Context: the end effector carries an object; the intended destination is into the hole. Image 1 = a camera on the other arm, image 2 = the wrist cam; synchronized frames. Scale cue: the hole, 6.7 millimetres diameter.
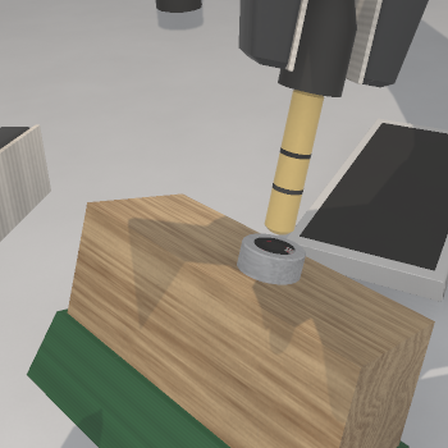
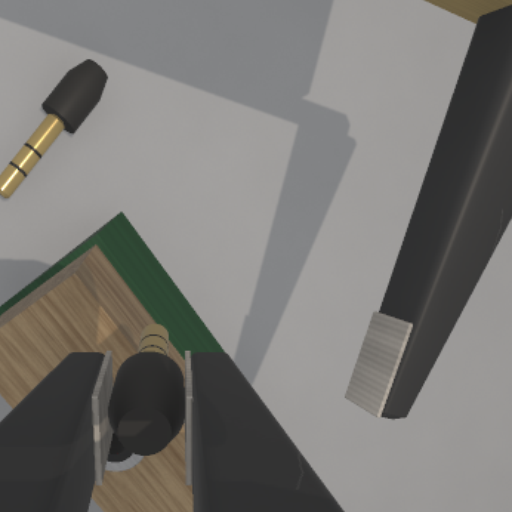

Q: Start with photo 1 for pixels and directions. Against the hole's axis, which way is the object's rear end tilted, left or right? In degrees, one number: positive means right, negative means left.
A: -0.9
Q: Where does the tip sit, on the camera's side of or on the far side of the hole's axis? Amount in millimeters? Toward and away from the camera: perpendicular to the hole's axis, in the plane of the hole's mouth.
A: camera's side, 40.0 mm
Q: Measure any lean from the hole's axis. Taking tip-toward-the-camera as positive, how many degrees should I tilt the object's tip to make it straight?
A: 2.3 degrees
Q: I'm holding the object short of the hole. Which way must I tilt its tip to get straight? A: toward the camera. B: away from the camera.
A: A
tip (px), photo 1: (278, 230)
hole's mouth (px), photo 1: (274, 245)
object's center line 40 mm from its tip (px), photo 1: (320, 38)
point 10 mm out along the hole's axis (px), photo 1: (282, 212)
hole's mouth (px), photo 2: (114, 443)
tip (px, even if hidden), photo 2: (155, 335)
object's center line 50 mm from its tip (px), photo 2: (144, 431)
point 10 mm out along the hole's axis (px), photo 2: (109, 462)
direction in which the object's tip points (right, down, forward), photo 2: [0.01, -0.34, 0.94]
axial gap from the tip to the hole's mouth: 17.9 mm
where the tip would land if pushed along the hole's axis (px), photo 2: (159, 312)
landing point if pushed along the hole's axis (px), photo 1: (259, 309)
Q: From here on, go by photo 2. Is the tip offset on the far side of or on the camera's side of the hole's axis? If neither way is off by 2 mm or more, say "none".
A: camera's side
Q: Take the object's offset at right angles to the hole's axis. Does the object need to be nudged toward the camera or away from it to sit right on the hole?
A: Away from it
